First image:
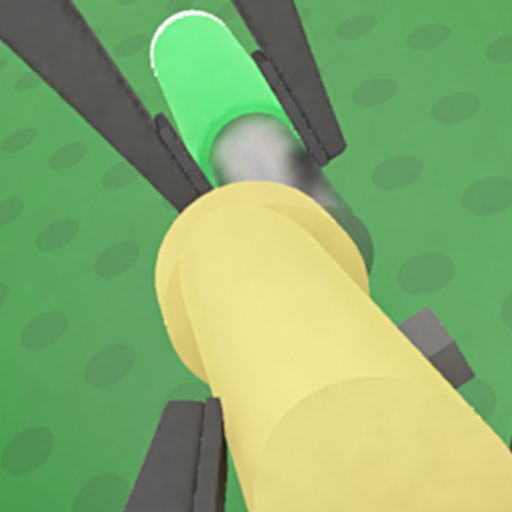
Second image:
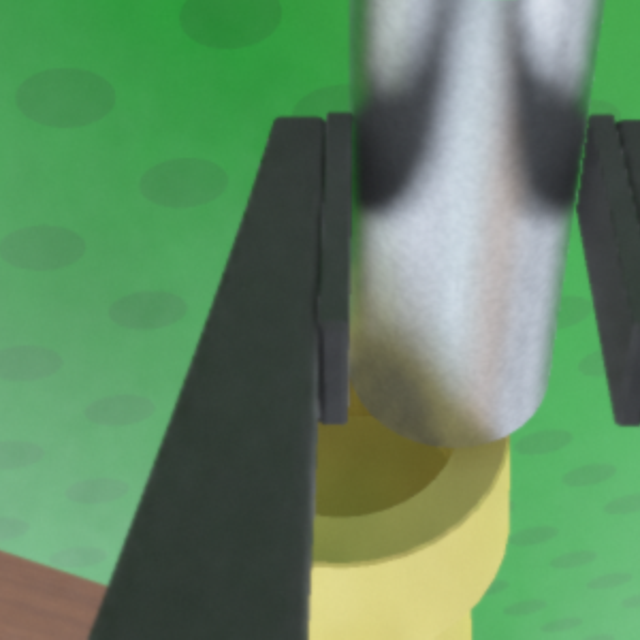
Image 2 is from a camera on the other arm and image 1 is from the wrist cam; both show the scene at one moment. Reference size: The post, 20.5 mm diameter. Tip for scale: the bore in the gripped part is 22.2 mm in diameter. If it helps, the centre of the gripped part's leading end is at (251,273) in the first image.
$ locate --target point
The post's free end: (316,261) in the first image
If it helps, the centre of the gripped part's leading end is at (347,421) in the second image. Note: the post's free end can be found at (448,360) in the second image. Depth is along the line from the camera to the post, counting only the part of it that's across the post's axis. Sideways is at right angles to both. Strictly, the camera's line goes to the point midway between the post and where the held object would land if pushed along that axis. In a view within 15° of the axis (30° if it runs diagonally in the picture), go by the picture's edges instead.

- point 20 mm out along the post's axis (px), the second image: (440,475)
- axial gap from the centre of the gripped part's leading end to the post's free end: 2 mm
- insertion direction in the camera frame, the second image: [0.02, -0.80, -0.59]
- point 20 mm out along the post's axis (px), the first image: (349,315)
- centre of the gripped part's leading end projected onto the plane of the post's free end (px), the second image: (347,407)

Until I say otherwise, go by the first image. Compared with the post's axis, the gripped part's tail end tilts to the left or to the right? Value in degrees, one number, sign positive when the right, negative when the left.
3

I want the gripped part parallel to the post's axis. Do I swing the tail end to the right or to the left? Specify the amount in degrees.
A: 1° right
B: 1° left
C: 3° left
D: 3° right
C
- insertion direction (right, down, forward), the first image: [-0.22, -0.45, 0.87]
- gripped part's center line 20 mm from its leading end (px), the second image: (357,549)
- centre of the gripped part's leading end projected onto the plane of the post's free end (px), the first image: (249,268)
